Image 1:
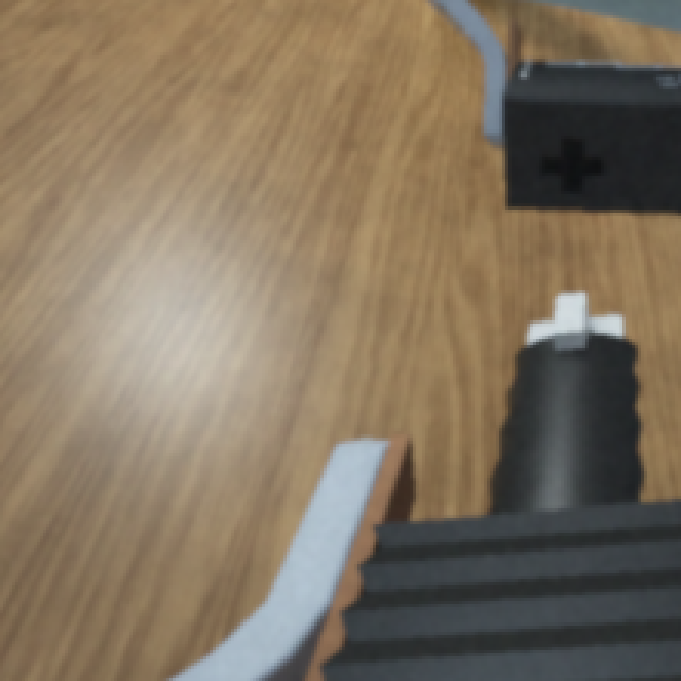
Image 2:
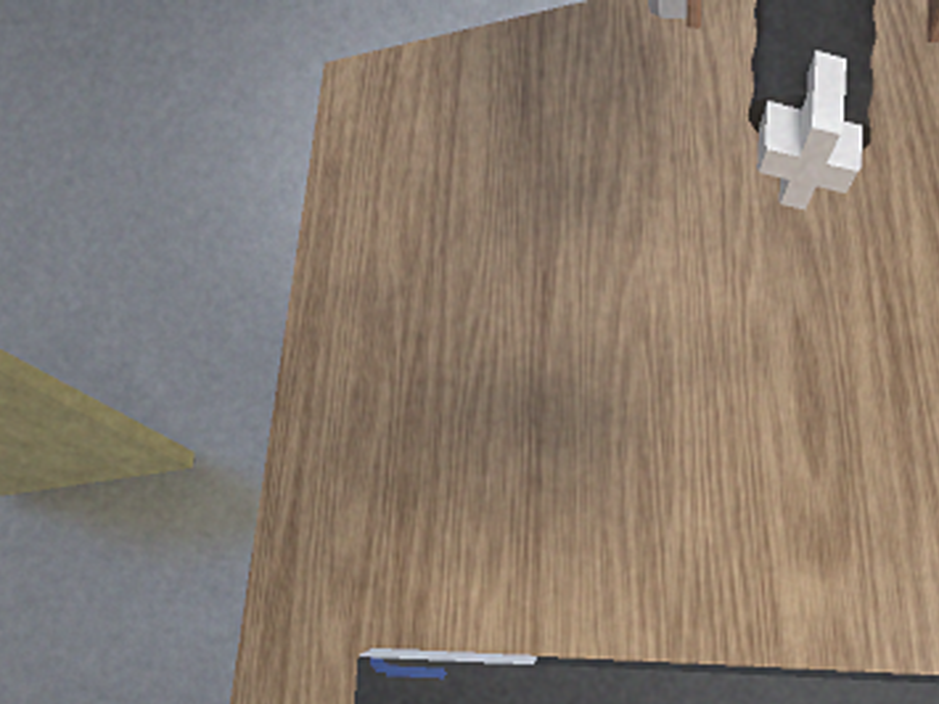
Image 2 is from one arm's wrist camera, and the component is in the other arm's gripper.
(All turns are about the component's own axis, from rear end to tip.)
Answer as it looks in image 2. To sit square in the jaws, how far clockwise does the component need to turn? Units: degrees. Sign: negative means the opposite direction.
-11

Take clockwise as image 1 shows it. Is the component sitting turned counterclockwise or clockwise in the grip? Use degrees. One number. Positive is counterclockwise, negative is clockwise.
+11

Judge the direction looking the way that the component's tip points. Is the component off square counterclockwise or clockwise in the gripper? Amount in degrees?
11° counterclockwise
